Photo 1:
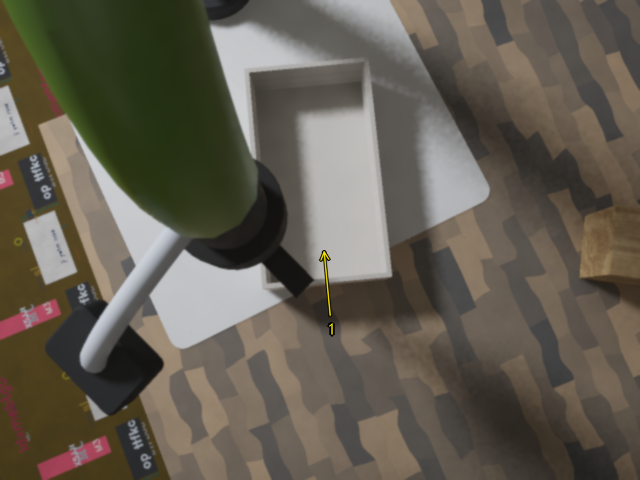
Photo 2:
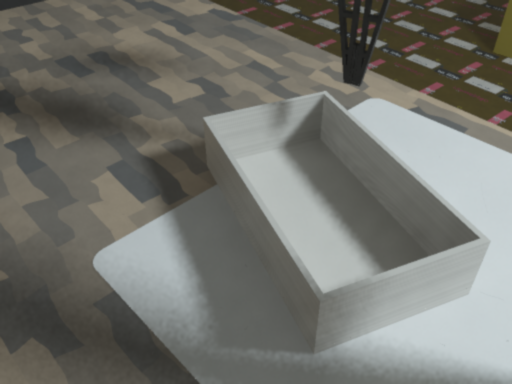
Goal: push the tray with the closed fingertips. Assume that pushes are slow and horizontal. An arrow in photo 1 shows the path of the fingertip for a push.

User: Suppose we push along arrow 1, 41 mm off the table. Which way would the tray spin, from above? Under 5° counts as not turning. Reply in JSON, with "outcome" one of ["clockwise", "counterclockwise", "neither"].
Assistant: {"outcome": "neither"}
